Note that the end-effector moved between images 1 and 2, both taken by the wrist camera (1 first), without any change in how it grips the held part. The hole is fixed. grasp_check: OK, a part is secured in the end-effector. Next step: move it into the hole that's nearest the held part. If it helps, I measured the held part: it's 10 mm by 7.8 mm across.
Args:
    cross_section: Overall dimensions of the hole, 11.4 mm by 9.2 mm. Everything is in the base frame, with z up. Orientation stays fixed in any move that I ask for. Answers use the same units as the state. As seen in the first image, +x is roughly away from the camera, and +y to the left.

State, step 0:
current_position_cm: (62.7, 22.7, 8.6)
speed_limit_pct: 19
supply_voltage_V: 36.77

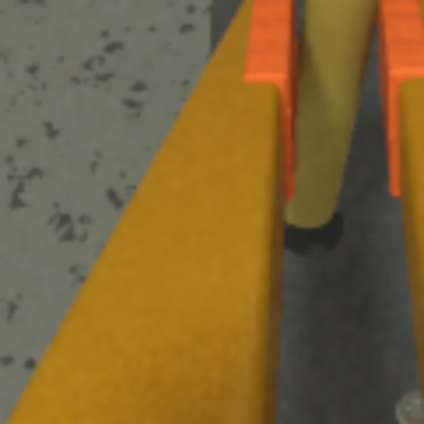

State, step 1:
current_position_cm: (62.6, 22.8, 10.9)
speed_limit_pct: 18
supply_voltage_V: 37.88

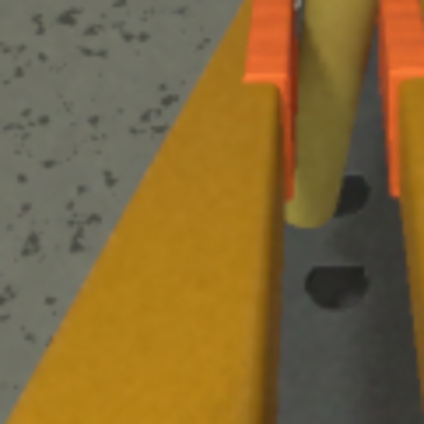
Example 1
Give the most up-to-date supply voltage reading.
37.88 V
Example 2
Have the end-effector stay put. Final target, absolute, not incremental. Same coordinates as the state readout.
(62.6, 22.8, 10.9)
